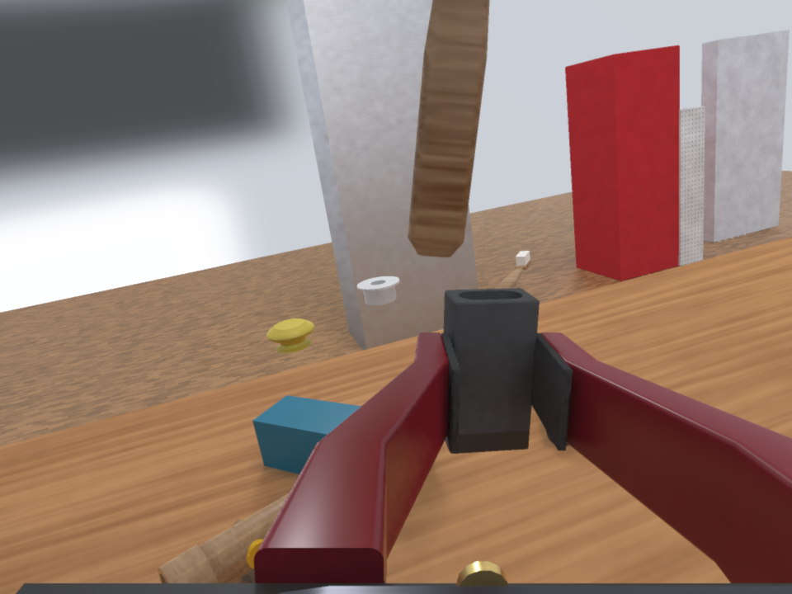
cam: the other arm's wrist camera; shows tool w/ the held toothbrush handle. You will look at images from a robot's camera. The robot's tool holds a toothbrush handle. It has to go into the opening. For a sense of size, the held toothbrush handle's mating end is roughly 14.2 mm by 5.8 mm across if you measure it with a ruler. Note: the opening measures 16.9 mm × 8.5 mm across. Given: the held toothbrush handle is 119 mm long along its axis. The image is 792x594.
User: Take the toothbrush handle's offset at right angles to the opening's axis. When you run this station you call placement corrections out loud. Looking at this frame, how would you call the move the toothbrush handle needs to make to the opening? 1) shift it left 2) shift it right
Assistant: 2
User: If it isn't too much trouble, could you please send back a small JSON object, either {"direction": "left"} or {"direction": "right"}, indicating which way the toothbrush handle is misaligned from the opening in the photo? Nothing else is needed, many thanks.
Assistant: {"direction": "left"}
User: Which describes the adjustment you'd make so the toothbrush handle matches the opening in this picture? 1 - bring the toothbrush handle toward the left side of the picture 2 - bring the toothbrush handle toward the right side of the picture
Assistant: 2
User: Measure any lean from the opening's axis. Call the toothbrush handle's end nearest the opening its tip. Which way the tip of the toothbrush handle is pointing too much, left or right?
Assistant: It points too much to the left.
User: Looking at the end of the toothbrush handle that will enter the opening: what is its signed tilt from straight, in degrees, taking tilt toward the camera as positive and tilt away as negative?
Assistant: -4.1°
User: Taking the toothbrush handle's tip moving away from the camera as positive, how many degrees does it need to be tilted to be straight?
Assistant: -4.1°
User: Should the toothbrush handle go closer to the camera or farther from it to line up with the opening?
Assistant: Farther
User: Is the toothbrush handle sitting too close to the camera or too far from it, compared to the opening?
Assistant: Too close
